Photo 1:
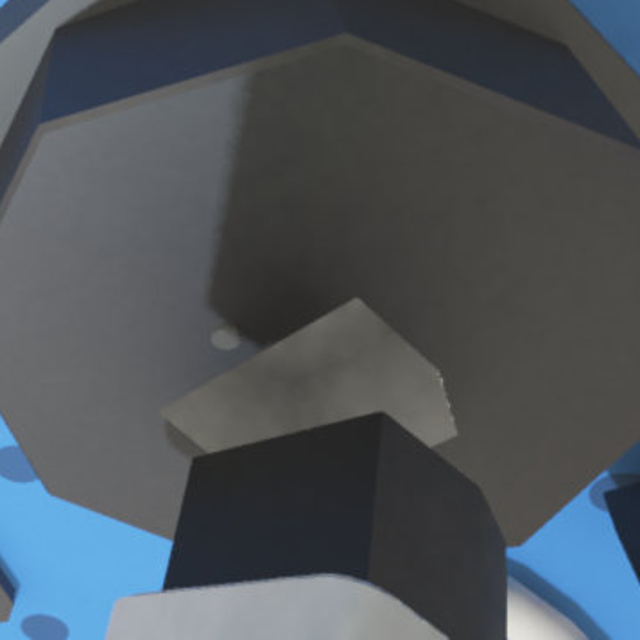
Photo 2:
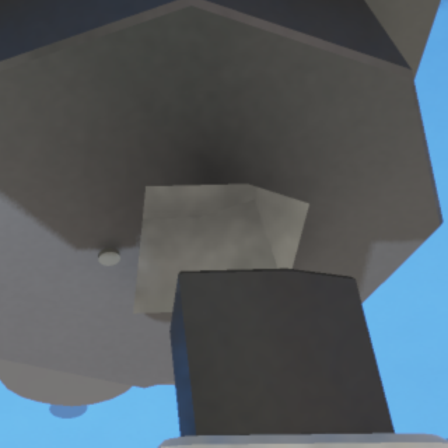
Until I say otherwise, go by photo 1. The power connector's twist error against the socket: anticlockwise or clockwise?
The twist error is anticlockwise.
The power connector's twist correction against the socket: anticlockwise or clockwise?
The twist correction is clockwise.
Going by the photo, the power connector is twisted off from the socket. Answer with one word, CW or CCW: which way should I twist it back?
CW
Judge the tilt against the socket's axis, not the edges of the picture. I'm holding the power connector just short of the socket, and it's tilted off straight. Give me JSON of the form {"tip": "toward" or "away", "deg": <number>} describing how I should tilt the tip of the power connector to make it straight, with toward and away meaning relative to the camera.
{"tip": "away", "deg": 8}
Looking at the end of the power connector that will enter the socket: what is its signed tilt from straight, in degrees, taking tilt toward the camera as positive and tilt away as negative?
8°
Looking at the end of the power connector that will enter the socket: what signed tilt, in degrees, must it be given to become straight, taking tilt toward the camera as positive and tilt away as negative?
-8°
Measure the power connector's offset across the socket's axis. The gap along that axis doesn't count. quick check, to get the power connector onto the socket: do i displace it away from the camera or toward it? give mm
toward the camera, 1 mm
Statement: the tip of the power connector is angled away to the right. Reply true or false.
true
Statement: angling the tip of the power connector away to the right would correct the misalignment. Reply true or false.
false
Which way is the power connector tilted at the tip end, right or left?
Right
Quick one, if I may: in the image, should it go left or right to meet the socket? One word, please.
left
